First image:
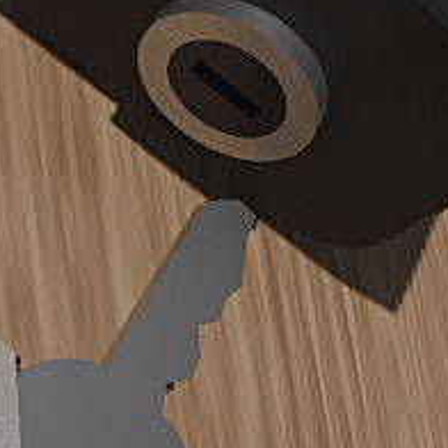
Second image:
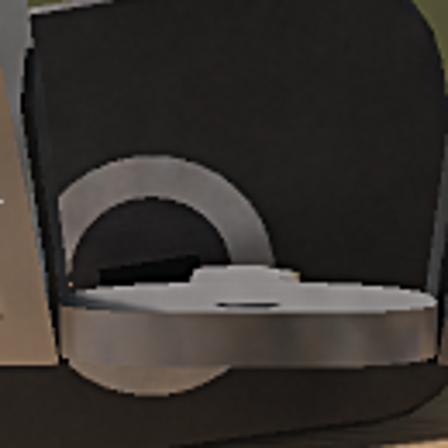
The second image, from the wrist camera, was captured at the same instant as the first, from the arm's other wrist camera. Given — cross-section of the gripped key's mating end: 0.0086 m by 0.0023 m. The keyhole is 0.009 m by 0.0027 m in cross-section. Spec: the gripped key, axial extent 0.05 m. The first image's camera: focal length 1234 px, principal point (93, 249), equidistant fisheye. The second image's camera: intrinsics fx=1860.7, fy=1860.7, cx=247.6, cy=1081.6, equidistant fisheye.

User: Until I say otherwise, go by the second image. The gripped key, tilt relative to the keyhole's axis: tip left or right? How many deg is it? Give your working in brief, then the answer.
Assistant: Tip at (248, 279)
30 mm back along its center line: (248, 310)
If it were straight, that would be at (254, 309)
The difference has a component of 6.2 px left
At about 14.71 px/mm, that's 6.2 / 14.71 = 0.4 mm
Its tail end leans asin(0.4 / 30) = 1° that way, so its tip points right
=> right, 1°
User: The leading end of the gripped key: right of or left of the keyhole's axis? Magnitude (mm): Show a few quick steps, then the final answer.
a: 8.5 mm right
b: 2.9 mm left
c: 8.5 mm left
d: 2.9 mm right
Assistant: Tip at (248, 279), keyhole at (150, 276)
Gap along the axis ≈ 11.2 mm
Pushed straight in, it lands at (246, 270)
Its miss has a component of 95.5 px right
Scale that way ≈ 11.21 px/mm
Offset = 95.5 / 11.21 = 8.5 mm
=> a
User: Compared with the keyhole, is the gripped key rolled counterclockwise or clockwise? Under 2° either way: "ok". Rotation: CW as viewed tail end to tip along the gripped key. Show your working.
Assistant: Across its tip, its midline runs from (232, 279) to (263, 279)
Matched to the keyhole, that would run from (232, 281) to (263, 277)
So it's rolled about 8° clockwise
=> clockwise
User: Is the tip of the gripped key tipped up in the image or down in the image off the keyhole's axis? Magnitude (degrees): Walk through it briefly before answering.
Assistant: Tip at (248, 279)
30 mm back along its center line: (248, 310)
If it were straight, that would be at (254, 309)
The difference has a component of 1.1 px down in the image
At about 14.24 px/mm, that's 1.1 / 14.24 = 0.1 mm
Its tail end leans asin(0.1 / 30) = 0° that way
=> 0°
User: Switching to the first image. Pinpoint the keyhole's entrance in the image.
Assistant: (226, 89)
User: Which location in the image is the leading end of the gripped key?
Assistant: (241, 210)
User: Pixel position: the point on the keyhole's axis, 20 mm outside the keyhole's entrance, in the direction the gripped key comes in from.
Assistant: (148, 218)
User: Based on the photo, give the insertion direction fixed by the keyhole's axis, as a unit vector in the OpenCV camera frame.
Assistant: [0.46, -0.73, 0.50]
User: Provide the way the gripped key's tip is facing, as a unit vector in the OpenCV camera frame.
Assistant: [0.47, -0.72, 0.50]
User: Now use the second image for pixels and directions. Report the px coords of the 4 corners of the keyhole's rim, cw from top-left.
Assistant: (98, 269), (198, 254), (203, 283), (103, 298)
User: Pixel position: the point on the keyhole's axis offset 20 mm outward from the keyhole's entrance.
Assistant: (141, 293)
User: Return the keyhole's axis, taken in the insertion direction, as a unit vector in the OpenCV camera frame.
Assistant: [-0.01, -0.48, 0.88]
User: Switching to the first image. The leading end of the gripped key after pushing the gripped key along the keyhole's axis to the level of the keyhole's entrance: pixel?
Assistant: (280, 139)
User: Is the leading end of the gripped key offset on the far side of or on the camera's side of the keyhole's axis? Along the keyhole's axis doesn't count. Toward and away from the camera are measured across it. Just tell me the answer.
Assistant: far side
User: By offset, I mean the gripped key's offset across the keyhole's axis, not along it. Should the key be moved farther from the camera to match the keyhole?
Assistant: No
